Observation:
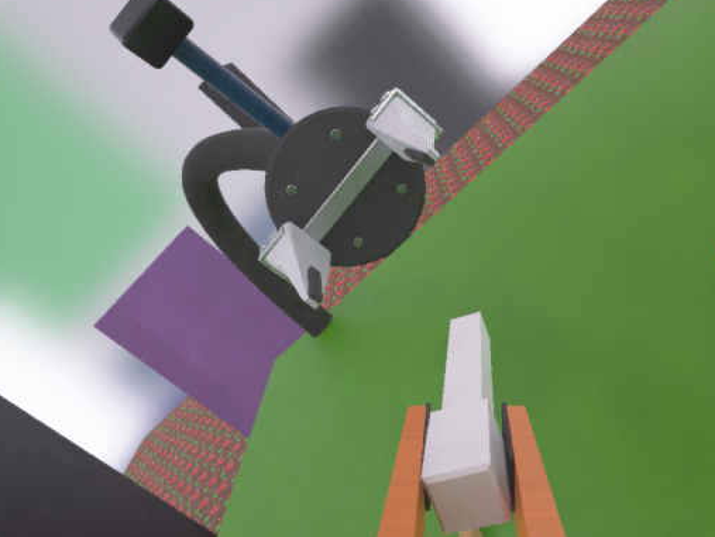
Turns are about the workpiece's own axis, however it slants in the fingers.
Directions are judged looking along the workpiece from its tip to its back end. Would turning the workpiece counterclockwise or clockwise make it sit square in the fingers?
counterclockwise
